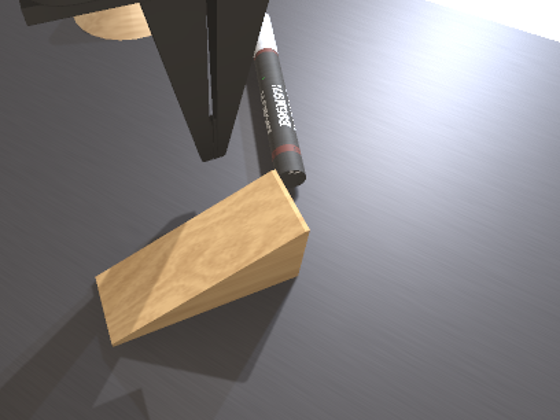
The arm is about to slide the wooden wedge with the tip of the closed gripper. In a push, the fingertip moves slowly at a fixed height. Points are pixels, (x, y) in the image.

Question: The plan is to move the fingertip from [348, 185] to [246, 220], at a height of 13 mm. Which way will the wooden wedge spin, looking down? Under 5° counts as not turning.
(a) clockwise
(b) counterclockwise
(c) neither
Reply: b
